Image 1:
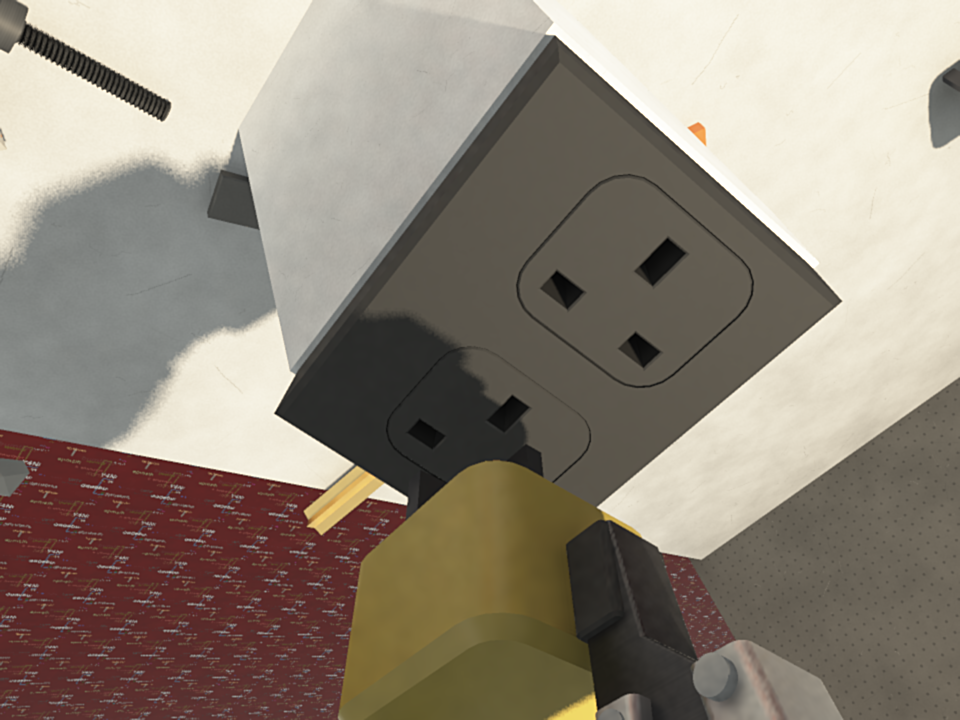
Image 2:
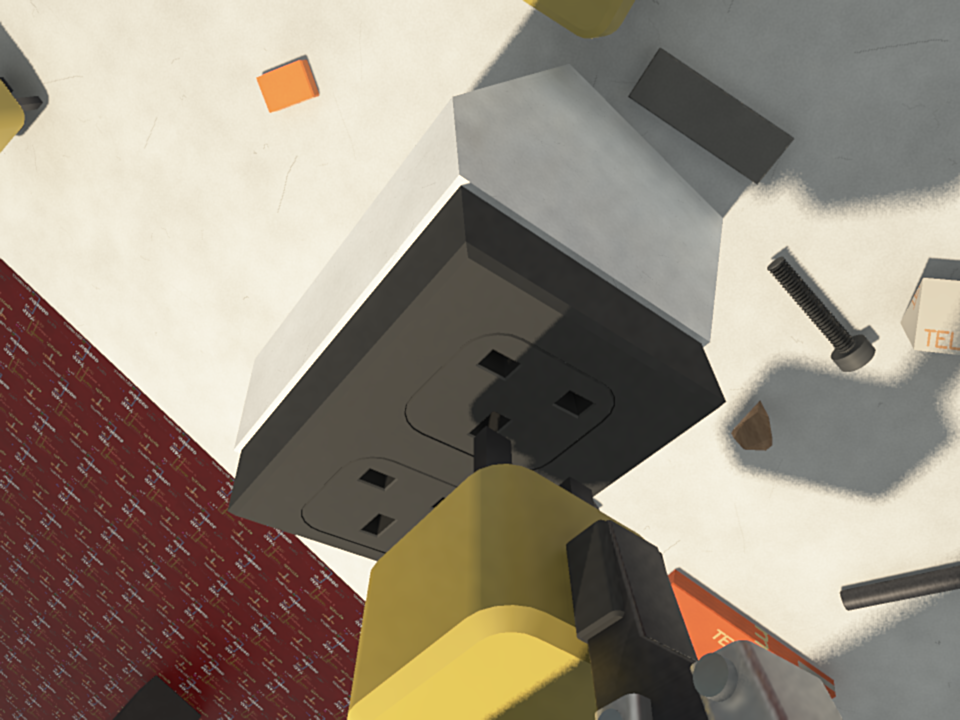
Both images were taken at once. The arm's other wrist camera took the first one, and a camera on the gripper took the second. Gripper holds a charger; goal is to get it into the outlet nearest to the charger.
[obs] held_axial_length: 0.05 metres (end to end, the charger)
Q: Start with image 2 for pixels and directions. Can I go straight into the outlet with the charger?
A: No. Swing the charger's tail end 3° right and 9° away from the camera, pivoting on its tip. Shift the charger 3 mm right and 3 mm towards the camera. Then slide it straight in.
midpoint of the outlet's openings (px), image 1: (487, 435)
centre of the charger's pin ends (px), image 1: (497, 477)
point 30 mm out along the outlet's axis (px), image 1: (479, 524)
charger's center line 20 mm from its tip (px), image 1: (499, 557)
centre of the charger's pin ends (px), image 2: (504, 488)
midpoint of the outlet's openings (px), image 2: (510, 409)
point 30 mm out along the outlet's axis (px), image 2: (525, 522)
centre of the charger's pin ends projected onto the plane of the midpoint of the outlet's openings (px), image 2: (497, 420)
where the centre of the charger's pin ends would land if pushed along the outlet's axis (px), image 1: (500, 424)
